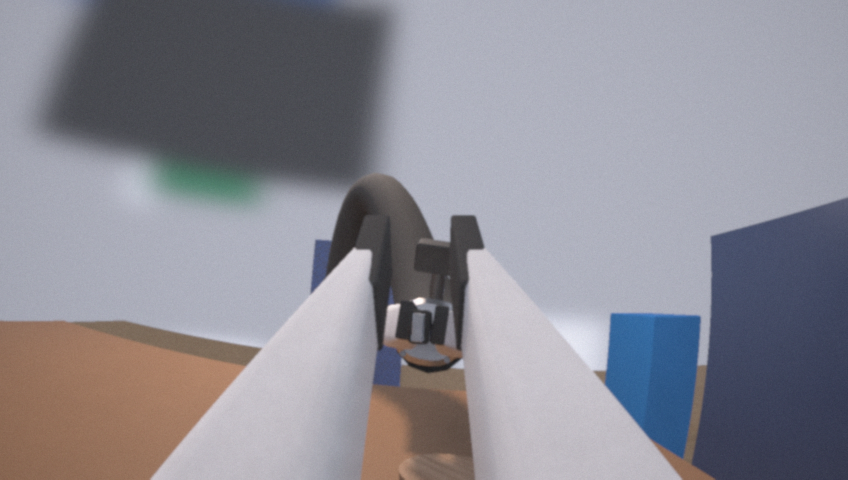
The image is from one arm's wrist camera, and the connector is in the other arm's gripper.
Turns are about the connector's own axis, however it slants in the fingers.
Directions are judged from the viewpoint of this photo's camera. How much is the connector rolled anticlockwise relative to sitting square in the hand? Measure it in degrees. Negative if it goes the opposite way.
4.5

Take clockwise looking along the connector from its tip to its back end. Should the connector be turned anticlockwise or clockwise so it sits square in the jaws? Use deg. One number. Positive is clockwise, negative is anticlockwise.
4.5

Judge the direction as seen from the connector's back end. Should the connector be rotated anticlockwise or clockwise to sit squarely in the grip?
anticlockwise
